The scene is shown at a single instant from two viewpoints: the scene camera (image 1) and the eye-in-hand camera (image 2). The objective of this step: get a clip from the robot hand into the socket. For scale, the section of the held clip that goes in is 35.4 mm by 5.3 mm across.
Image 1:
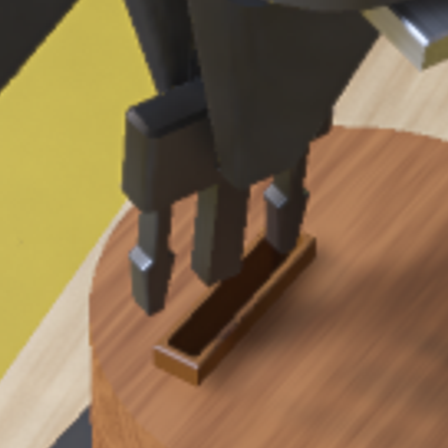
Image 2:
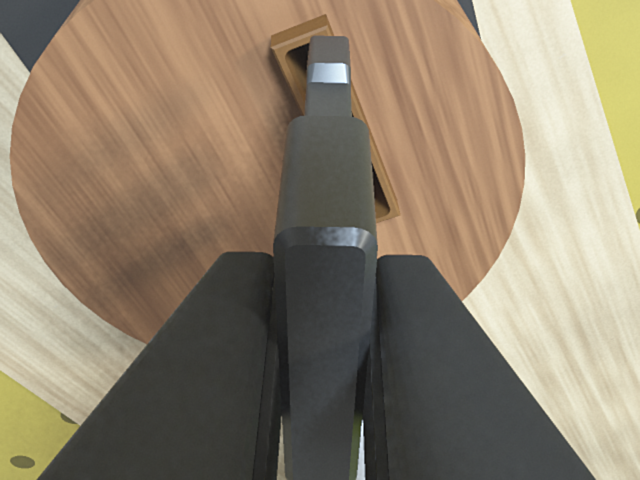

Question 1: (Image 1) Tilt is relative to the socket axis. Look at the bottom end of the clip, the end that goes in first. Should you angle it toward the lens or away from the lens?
toward
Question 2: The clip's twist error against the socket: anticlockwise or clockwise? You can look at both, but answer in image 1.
The twist error is clockwise.
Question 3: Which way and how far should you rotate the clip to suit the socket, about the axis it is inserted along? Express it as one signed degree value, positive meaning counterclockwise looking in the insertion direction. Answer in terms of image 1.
+21.6°
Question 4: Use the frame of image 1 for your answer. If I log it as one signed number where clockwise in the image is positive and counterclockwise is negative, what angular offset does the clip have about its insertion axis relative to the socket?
21.6°
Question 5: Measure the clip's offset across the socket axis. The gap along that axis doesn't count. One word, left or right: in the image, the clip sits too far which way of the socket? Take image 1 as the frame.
left
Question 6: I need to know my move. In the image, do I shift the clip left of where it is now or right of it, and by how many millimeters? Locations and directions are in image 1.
Right of it, 4 mm
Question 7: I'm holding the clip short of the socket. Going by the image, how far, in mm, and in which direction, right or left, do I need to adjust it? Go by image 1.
4 mm, right
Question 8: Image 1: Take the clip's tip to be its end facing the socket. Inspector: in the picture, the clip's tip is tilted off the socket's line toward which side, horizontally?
Left
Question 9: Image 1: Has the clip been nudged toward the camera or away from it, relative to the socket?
Toward it
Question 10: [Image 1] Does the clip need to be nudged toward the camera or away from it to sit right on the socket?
Away from it
